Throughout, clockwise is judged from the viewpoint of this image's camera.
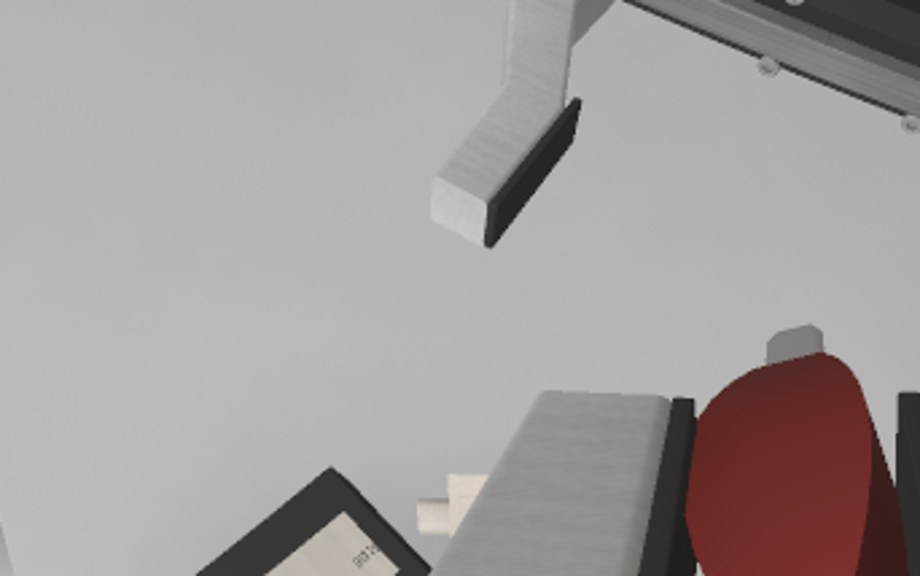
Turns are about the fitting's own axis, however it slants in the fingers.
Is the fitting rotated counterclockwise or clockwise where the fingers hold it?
Counterclockwise
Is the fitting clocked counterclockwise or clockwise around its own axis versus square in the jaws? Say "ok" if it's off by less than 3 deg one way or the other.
Counterclockwise
